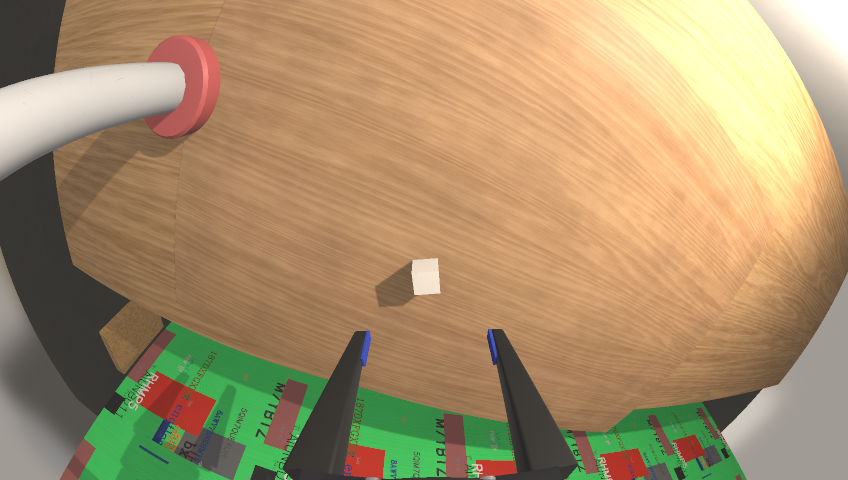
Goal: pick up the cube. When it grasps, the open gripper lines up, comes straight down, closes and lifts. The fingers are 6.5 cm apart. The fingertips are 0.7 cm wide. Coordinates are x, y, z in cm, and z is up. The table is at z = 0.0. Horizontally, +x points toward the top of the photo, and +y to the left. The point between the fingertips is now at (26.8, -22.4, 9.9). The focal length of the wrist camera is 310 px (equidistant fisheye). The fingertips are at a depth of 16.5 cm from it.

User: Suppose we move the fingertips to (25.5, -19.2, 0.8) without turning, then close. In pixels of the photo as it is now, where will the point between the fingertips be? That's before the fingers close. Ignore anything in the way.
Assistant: (388, 271)

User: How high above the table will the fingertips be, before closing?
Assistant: 0.8 cm

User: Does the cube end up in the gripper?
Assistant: No.

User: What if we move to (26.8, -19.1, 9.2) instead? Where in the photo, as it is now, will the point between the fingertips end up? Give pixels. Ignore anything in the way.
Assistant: (370, 325)

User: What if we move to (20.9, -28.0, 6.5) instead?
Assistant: (500, 359)

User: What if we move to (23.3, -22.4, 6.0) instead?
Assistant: (428, 333)

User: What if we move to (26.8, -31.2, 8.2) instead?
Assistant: (565, 310)
